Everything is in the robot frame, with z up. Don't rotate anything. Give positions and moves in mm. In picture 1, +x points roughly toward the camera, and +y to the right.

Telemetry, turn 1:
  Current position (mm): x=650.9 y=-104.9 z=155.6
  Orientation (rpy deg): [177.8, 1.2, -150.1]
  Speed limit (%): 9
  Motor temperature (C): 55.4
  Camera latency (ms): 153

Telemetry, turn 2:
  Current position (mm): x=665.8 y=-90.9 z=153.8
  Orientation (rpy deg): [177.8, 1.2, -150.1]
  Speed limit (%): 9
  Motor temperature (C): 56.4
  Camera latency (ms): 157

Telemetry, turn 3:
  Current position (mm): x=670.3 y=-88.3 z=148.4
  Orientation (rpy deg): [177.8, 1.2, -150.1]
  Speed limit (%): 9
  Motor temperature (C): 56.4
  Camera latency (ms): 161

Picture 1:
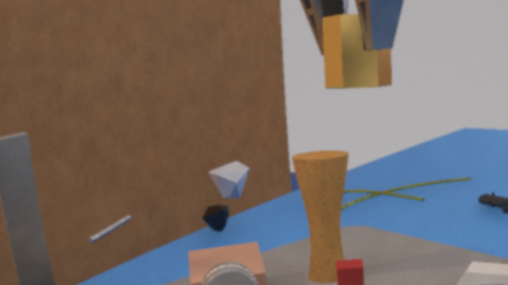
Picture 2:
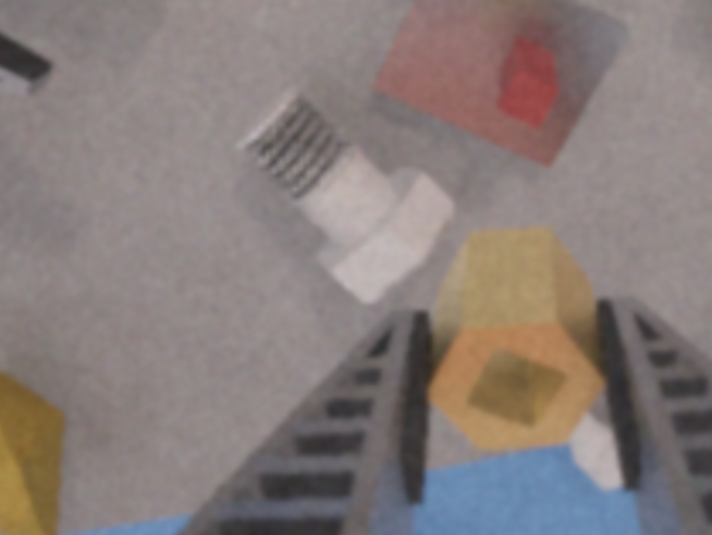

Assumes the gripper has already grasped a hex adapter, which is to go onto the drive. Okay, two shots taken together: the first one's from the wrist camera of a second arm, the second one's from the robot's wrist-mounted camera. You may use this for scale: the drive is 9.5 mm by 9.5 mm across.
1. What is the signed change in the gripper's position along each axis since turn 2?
x=4.5 y=2.6 z=-5.4

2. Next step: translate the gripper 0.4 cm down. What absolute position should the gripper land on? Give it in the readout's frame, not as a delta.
x=670.3 y=-88.3 z=144.4
